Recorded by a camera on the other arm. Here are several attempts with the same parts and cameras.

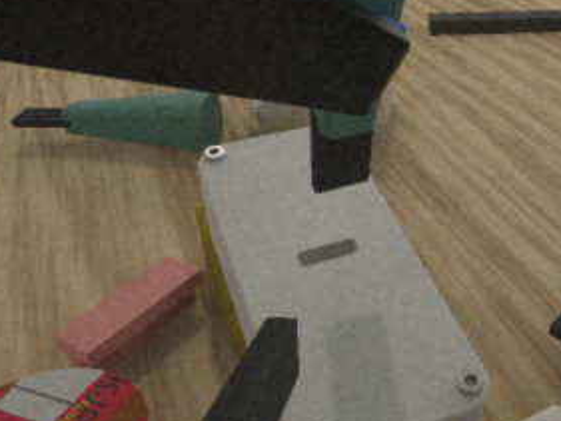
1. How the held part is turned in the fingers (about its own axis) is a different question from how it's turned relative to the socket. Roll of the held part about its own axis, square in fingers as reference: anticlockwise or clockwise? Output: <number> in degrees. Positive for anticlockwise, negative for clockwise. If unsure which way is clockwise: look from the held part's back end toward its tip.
5

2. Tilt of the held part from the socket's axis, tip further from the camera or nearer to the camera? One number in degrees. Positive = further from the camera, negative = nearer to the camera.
9

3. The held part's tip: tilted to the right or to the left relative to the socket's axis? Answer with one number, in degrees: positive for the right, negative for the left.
-1

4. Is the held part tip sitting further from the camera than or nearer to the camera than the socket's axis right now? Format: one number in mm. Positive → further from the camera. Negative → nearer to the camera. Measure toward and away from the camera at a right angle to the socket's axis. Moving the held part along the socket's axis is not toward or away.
1.5

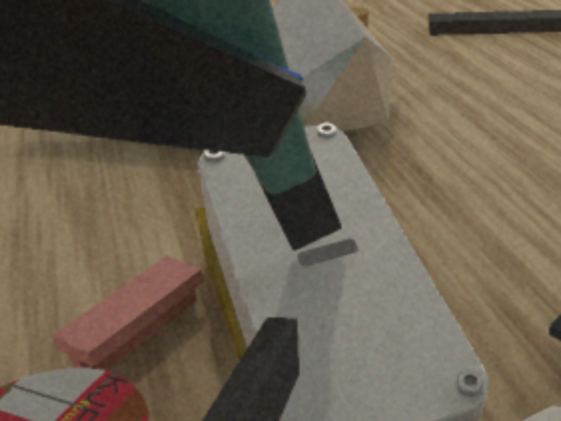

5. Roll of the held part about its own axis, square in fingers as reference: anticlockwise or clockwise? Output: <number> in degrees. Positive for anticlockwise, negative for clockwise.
-1

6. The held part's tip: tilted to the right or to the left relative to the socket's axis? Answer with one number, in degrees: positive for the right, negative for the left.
16

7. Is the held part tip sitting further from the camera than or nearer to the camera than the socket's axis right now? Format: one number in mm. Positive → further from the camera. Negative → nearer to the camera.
1.4

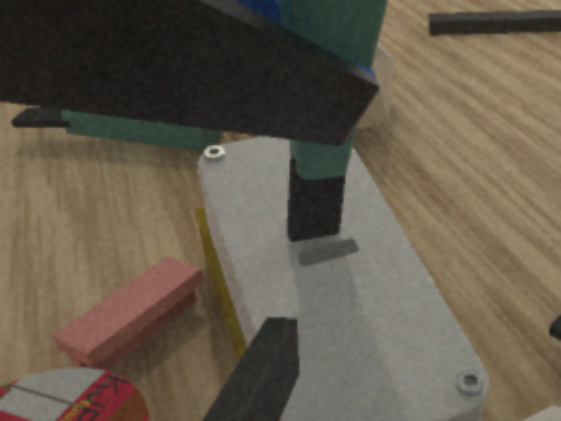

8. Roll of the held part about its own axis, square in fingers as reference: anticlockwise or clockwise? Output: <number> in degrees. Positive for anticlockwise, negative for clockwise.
0

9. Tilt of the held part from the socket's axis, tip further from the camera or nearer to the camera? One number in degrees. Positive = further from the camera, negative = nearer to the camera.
-6

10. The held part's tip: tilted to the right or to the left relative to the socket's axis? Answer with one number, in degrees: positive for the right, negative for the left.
-5

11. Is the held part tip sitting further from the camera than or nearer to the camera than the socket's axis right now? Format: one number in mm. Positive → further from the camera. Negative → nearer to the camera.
5.8

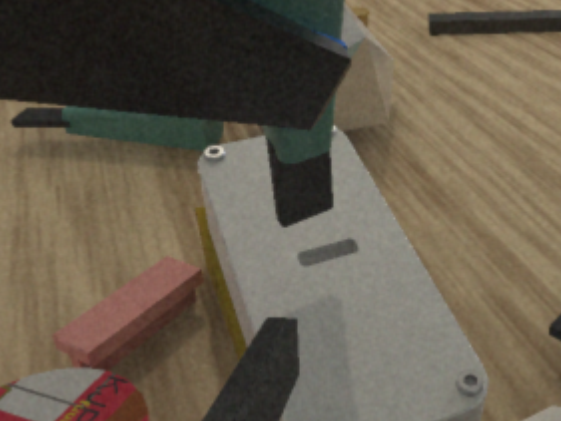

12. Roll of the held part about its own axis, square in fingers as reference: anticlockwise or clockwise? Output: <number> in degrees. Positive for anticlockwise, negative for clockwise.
9

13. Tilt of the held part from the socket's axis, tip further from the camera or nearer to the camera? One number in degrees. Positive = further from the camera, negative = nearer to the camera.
1

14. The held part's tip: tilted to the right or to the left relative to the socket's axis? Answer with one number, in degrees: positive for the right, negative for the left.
2

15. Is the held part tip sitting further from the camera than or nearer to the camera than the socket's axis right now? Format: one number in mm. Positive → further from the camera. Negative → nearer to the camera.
-1.4

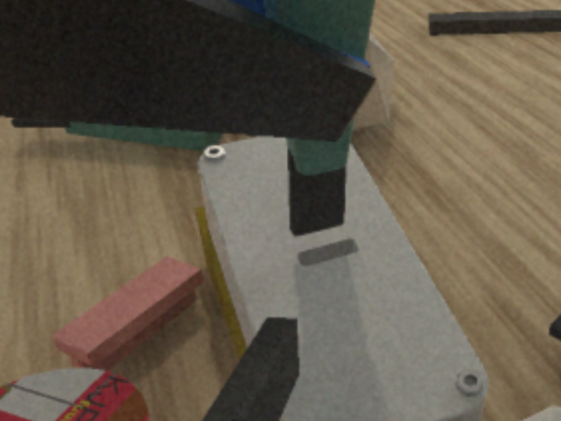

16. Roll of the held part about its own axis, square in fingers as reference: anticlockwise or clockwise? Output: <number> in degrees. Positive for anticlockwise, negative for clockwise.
0

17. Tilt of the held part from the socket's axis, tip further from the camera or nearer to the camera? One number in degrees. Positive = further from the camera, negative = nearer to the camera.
-2

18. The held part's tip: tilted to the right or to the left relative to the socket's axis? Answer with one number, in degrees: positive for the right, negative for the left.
-2

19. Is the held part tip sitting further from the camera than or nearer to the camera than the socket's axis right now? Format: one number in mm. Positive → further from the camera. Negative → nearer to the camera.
3.6

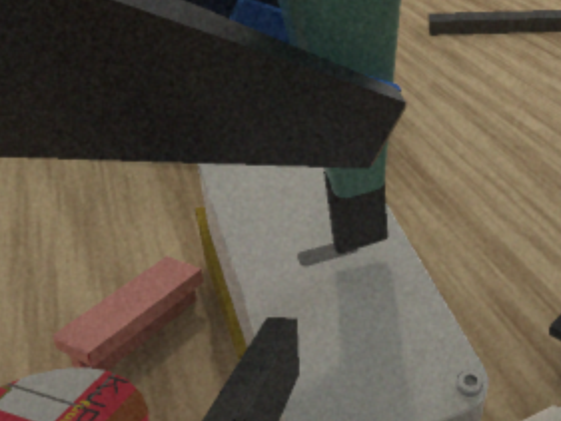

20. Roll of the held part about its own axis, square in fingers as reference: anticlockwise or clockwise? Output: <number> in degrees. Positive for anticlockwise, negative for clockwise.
0

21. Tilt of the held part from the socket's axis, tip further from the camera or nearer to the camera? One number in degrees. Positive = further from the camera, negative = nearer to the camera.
1

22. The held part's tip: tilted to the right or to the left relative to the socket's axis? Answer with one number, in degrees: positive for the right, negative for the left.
4

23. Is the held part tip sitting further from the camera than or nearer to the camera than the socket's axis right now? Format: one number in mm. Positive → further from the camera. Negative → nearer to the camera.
-1.5

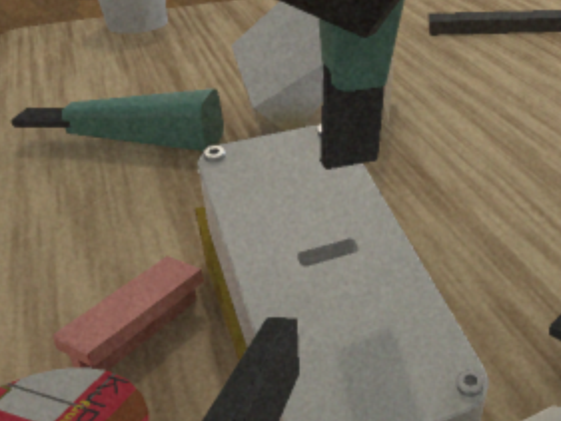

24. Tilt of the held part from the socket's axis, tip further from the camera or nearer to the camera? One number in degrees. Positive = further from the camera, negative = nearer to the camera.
-7

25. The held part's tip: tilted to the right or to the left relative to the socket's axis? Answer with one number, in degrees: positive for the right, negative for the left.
-3

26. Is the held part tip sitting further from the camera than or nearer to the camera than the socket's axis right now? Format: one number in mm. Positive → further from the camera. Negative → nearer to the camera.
2.0

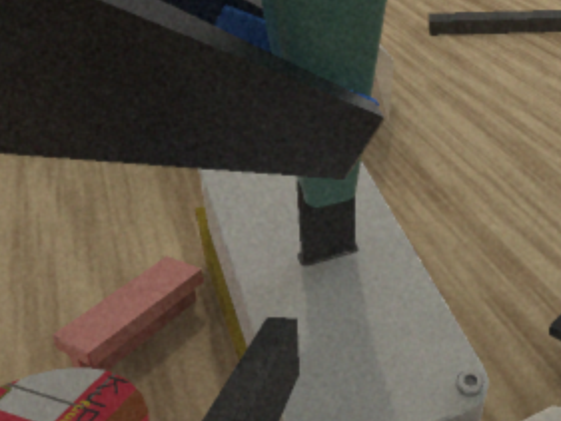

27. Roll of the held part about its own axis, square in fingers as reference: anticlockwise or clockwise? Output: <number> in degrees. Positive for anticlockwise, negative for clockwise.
0

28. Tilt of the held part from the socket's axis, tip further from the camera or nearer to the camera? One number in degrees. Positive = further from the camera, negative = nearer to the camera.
0

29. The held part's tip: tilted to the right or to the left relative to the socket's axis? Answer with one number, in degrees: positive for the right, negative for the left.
0

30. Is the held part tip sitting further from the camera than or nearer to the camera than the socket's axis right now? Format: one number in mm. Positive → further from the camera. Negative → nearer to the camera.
0.0
